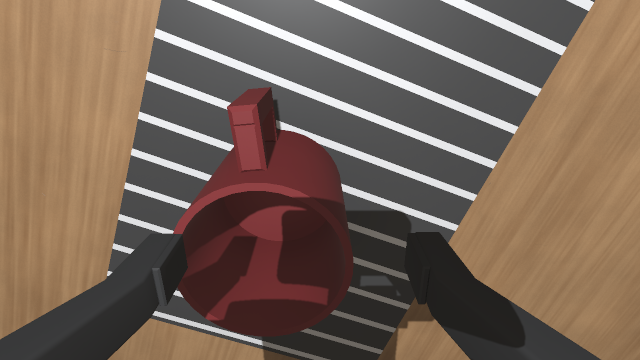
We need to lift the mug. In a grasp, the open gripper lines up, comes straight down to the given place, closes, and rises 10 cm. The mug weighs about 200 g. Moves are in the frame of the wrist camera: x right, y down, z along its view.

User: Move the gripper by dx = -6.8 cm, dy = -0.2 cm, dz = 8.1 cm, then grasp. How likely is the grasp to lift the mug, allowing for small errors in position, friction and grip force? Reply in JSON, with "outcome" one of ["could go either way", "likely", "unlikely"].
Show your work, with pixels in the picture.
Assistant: Open fingertips: (114, 217) and (242, 217)
Their height above the table: 4.0 cm
Way in: clear.
The fingers overlap it by 4.2 cm from their tips.
Width at the pads: 0.3 cm
Once gripped, the pads press on it head-on.
Weight: about 200 g
Center of mass: (272, 205), 3.7 cm horizontally from the middle of where it's gripped
The pads can hold that.
Answer: {"outcome": "likely"}

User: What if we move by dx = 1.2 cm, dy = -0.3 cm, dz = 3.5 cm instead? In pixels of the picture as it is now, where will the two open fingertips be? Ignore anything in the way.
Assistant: (248, 227) and (414, 226)

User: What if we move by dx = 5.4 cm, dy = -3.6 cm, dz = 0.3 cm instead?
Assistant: (359, 136) and (571, 136)
